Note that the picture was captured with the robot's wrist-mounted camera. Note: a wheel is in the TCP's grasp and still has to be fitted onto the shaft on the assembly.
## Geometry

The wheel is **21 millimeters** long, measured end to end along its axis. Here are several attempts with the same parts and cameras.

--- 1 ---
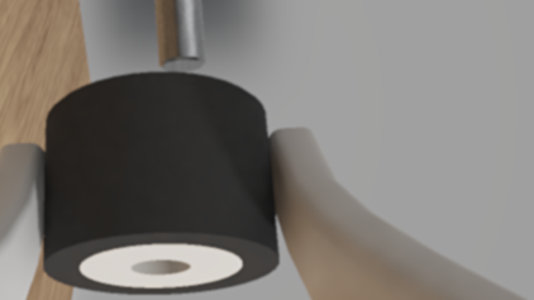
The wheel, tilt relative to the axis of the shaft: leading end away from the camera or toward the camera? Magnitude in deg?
Away, 10°
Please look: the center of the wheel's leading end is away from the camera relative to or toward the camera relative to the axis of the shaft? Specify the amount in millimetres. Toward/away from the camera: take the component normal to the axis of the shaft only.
Toward, 0.4 mm
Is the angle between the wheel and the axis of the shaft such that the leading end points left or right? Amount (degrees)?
Right, 1°
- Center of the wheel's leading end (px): (155, 118)
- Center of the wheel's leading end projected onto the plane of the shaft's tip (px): (152, 67)

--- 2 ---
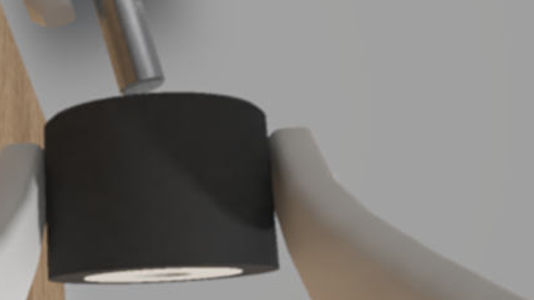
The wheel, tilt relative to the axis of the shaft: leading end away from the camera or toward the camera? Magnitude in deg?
Away, 2°
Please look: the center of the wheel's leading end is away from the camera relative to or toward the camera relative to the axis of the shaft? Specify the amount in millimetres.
Away, 0.6 mm
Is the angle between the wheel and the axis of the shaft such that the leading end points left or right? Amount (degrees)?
Right, 13°
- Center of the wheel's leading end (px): (153, 120)
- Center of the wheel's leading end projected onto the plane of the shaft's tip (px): (144, 89)

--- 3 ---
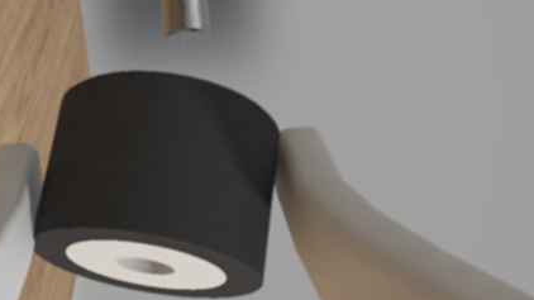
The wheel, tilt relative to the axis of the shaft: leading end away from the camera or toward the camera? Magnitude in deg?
Away, 10°
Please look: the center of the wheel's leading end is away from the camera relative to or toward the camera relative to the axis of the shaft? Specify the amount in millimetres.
Away, 0.1 mm
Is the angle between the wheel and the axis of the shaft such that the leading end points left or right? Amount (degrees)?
Right, 12°
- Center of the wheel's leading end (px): (169, 118)
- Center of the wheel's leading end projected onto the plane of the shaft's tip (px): (164, 40)

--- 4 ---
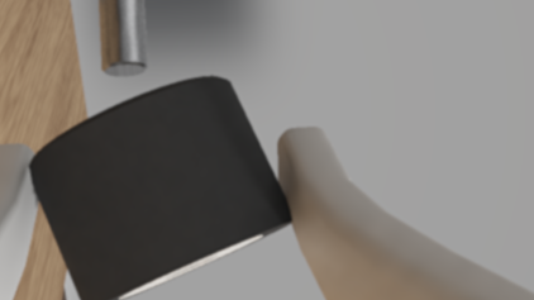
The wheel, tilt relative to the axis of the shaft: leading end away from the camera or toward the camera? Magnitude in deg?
Toward, 1°
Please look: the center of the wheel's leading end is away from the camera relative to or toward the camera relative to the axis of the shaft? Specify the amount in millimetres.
Toward, 1.9 mm
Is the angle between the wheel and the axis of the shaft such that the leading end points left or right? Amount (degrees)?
Left, 21°
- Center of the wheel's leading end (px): (127, 124)
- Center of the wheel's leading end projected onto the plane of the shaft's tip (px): (124, 66)

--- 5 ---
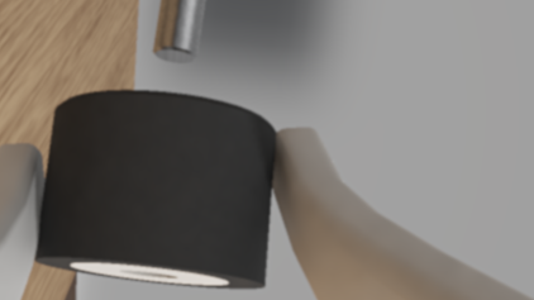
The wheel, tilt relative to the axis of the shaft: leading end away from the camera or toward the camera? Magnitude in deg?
0°
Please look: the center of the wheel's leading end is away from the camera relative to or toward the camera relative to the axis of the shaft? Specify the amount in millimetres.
Toward, 6.2 mm
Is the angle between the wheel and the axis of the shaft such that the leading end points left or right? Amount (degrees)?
Left, 3°
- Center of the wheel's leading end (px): (164, 119)
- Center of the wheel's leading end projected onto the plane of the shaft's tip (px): (176, 43)

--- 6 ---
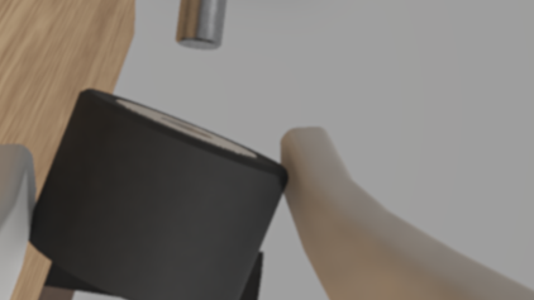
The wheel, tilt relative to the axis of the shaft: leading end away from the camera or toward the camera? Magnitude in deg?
Toward, 10°
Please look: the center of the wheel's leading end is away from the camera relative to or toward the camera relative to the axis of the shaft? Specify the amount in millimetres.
Toward, 4.0 mm
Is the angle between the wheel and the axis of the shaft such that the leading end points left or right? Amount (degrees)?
Right, 15°
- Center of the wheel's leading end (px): (186, 127)
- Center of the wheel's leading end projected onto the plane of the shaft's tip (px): (197, 39)

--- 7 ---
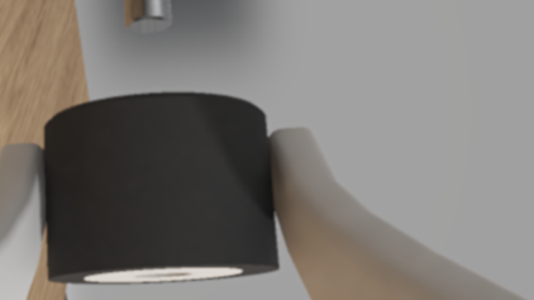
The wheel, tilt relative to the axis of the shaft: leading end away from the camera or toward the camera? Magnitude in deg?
0°
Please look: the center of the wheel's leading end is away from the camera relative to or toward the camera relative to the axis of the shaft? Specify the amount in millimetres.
0.0 mm
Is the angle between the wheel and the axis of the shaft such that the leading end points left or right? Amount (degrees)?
0°
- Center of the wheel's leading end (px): (153, 120)
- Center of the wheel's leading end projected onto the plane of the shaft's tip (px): (148, 26)

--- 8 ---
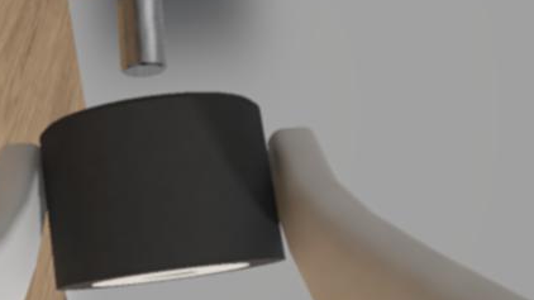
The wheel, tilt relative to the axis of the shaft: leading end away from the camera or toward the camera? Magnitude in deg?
Toward, 1°
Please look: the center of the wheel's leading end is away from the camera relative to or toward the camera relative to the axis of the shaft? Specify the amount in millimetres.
Toward, 2.9 mm
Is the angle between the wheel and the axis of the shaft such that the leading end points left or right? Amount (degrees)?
Left, 4°
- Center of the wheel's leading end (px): (148, 120)
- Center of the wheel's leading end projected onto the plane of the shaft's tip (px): (144, 65)
